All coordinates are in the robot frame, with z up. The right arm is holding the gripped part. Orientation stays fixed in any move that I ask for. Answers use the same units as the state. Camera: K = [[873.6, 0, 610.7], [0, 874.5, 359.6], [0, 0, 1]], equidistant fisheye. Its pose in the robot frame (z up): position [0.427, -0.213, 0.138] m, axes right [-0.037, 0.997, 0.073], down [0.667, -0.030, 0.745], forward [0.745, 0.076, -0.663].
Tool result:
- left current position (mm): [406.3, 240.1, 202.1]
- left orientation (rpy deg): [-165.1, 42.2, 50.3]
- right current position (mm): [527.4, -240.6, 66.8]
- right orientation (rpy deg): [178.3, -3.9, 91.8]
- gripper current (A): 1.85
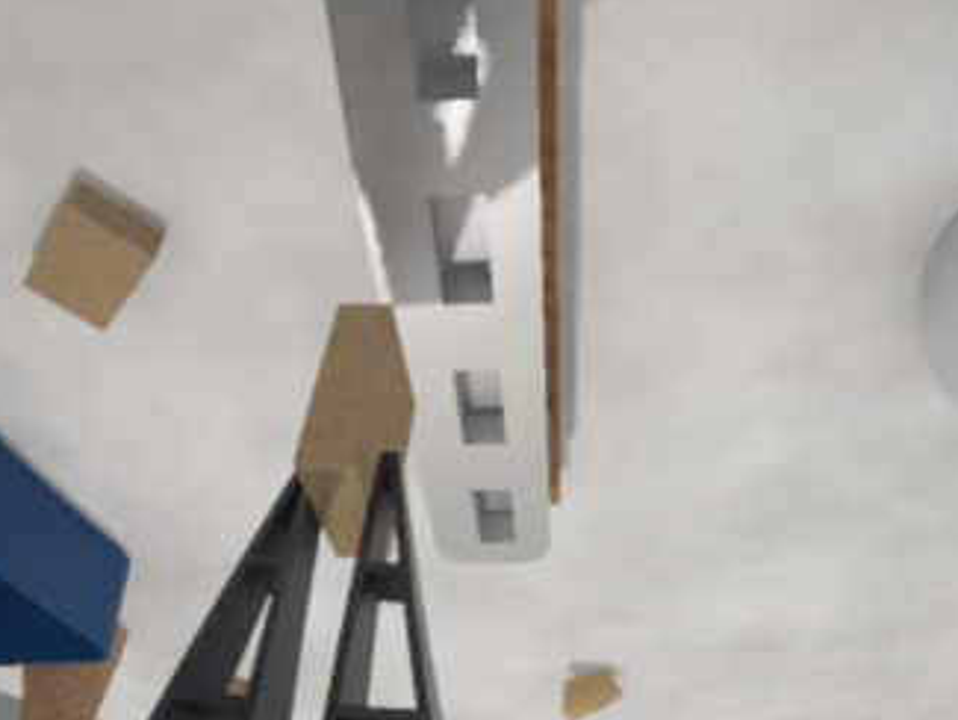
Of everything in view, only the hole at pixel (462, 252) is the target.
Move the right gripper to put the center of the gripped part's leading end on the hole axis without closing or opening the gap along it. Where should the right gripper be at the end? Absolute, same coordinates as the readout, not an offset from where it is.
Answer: [520.7, -227.6, 66.8]

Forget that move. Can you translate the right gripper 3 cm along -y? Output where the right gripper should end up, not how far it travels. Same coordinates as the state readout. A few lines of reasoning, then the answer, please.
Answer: Now at [527.4, -240.6, 66.8]
Move by [0.0, -30.0, 0.0]
x: 527.4 + 0.0 = 527.4
y: -240.6 - 30.0 = -270.6
z: 66.8 + 0.0 = 66.8
=> [527.4, -270.6, 66.8]
